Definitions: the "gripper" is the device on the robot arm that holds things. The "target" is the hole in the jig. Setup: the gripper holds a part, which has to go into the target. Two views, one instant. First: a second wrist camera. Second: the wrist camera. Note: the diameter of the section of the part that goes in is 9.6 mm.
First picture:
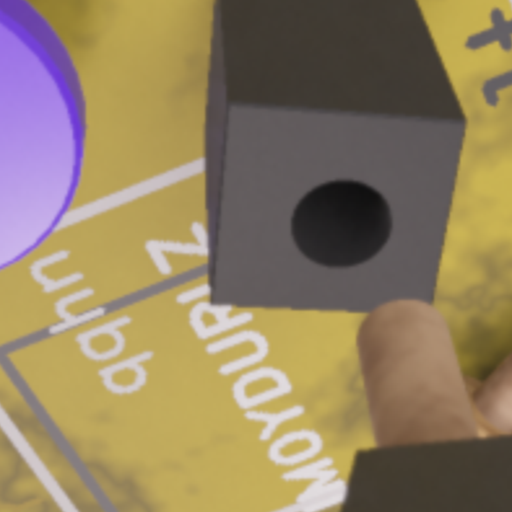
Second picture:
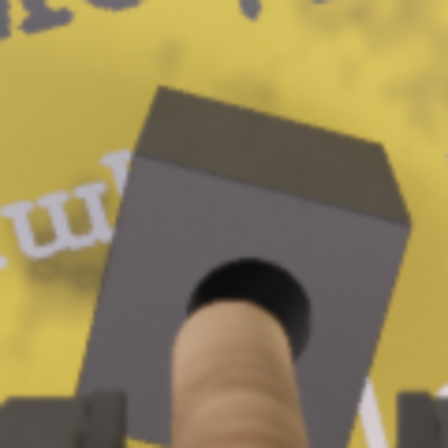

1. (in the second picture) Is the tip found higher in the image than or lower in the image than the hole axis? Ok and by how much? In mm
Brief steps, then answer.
Tip at (231, 358), hole at (249, 319)
Gap along the axis ≈ 27.1 mm
Pushed straight in, it lands at (235, 282)
Its miss has a component of 37.4 px up in the image
Scale that way ≈ 10.06 px/mm
Offset = 37.4 / 10.06 = 3.7 mm
Answer: 3.7 mm higher
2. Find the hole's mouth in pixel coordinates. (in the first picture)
(341, 224)
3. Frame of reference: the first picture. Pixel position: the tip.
(402, 337)
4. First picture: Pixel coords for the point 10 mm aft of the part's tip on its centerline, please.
(416, 398)
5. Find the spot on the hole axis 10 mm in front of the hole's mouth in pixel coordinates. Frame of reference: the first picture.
(350, 267)
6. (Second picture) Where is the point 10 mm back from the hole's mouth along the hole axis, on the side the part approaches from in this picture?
(248, 347)
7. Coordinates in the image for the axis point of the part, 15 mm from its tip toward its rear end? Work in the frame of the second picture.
(236, 411)
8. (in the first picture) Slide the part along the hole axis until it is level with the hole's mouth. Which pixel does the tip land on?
(371, 210)
